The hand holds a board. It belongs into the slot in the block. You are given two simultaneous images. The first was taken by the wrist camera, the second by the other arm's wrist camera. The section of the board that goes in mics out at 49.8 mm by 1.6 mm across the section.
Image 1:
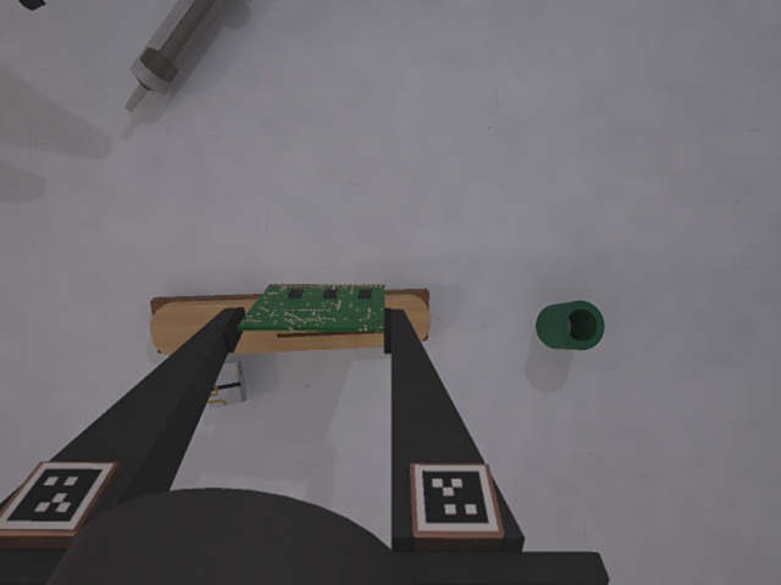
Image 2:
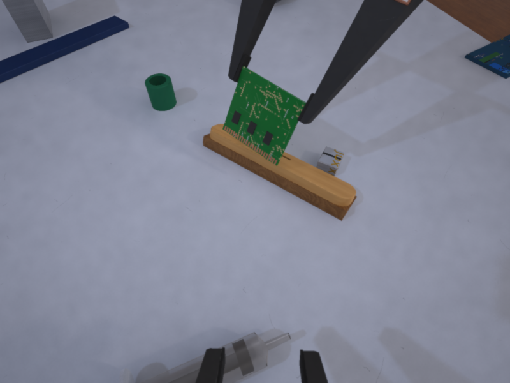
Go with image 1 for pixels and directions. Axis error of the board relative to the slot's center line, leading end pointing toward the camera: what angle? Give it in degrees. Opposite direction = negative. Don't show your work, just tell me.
+2
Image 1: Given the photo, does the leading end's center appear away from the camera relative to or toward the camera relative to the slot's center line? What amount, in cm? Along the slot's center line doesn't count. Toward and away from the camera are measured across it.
Toward, 2.5 cm
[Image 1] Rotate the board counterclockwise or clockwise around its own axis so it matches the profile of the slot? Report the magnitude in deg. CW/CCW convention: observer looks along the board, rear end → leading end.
0°
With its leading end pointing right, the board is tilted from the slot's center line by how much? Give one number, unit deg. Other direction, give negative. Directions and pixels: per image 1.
+7
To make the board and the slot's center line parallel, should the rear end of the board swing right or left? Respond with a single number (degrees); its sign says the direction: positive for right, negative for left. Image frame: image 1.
+7
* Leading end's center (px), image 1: [327, 285]
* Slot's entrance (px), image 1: [332, 333]
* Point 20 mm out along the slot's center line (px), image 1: [332, 350]
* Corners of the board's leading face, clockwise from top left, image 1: [271, 283], [384, 284], [384, 288], [271, 287]
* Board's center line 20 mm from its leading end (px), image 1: [321, 301]
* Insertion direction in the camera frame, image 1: [-0.13, -0.29, 0.95]
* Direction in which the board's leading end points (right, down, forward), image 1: [0.00, -0.32, 0.95]
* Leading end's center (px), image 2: [249, 146]
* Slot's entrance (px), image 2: [263, 146]
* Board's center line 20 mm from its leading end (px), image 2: [259, 122]
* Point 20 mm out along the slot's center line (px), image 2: [269, 122]
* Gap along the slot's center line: 0.8 cm
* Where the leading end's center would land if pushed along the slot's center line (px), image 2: [247, 156]
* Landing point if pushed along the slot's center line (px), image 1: [327, 281]
